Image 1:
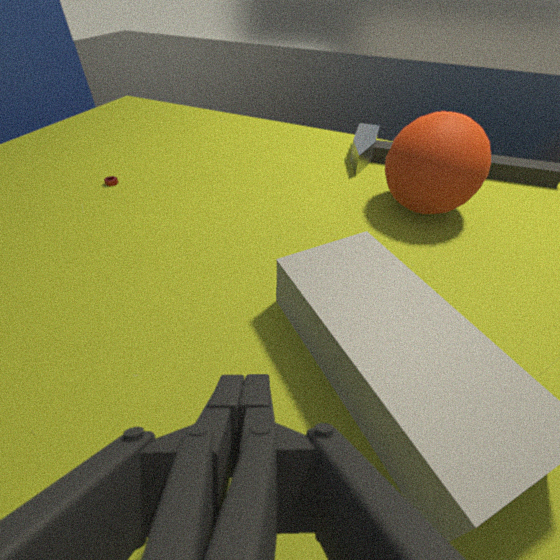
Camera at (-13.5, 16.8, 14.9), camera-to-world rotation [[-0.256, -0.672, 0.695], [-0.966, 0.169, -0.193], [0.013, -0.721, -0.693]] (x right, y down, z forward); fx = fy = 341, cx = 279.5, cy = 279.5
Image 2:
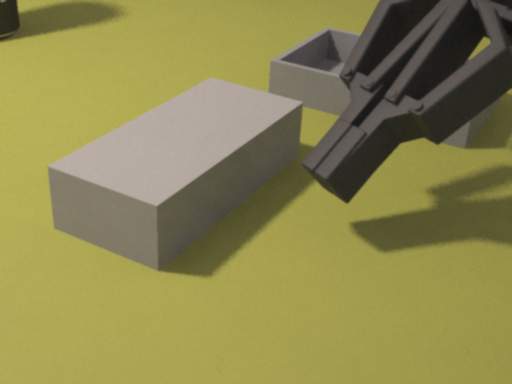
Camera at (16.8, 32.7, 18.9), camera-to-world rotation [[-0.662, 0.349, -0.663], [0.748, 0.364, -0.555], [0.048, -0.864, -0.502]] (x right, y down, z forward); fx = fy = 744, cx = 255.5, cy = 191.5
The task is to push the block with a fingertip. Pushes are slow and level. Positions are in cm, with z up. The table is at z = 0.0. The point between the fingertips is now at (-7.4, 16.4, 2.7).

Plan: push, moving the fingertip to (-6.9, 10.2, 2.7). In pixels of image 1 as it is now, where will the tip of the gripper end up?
(387, 359)

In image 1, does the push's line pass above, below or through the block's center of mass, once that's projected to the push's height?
Below it

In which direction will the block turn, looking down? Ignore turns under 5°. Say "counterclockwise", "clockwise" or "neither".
counterclockwise
